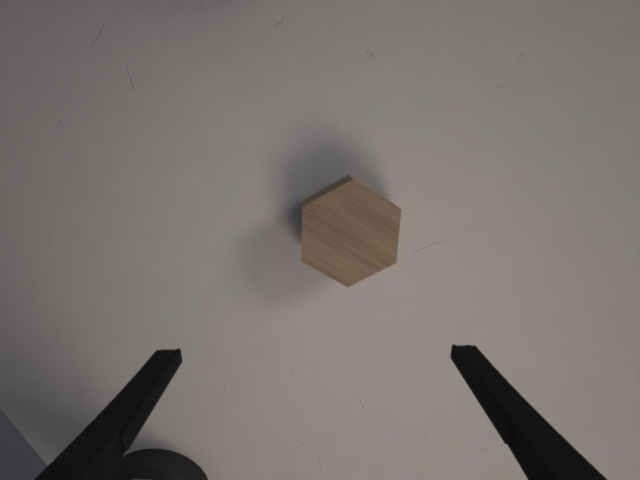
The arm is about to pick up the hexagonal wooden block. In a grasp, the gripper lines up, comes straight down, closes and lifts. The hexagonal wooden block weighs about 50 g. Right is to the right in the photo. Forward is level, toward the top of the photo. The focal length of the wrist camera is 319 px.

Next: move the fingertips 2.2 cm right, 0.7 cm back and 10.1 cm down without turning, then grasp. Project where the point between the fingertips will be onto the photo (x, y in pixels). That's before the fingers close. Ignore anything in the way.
(348, 265)

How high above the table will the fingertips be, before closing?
1.7 cm

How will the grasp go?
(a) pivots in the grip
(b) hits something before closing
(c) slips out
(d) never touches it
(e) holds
c
